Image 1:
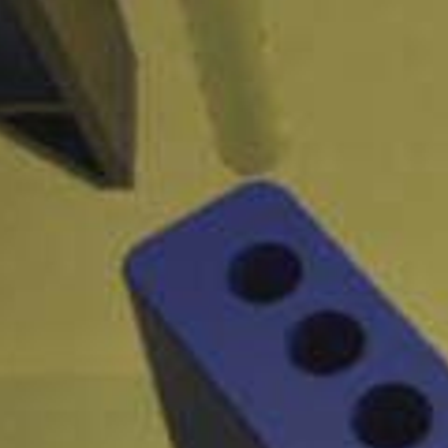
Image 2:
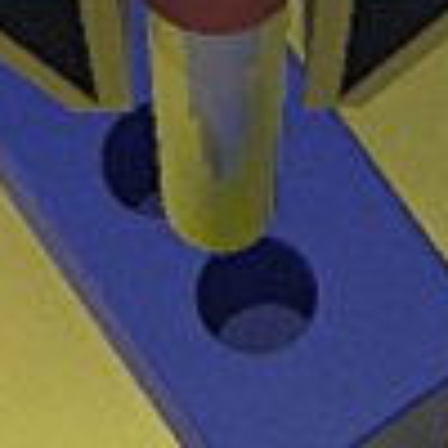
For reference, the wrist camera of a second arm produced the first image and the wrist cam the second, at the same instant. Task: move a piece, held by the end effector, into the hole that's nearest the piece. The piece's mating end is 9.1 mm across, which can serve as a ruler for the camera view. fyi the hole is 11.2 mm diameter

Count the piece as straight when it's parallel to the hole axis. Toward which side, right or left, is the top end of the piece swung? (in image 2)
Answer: right

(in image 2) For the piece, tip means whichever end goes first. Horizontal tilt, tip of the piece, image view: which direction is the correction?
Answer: Right

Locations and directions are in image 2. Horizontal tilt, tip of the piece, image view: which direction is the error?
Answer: Left

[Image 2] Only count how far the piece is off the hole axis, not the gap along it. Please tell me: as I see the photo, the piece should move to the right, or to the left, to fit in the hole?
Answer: To the right

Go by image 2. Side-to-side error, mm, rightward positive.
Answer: -2 mm

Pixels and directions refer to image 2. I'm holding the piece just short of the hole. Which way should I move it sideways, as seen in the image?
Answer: Right.

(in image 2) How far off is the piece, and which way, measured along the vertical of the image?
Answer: 2 mm toward the top

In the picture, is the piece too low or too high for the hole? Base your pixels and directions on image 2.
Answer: It's too high in the picture.

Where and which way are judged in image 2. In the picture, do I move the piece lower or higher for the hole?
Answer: Move it lower in the picture.
